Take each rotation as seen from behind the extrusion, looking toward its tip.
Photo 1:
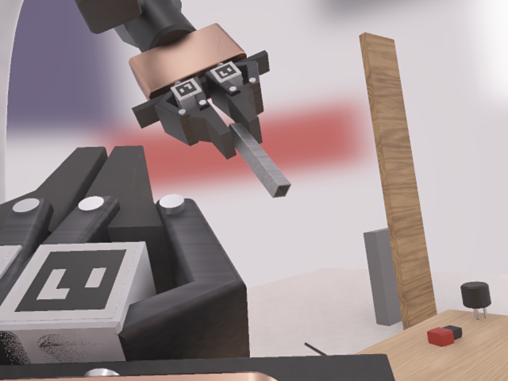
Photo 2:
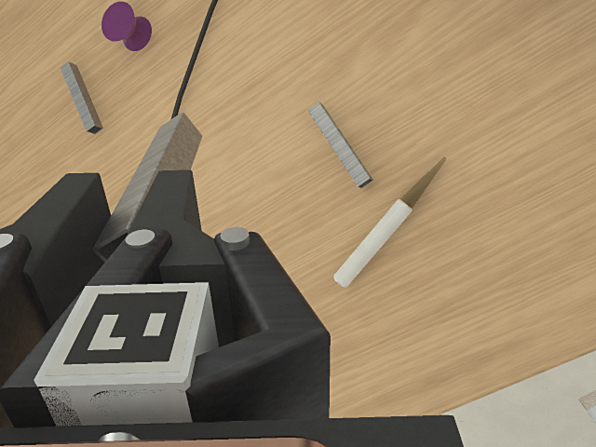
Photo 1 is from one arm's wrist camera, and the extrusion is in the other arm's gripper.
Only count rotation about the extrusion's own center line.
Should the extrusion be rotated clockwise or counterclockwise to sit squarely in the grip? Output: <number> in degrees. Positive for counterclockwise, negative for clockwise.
-30

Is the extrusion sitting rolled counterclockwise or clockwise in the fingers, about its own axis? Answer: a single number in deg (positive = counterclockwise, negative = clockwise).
30
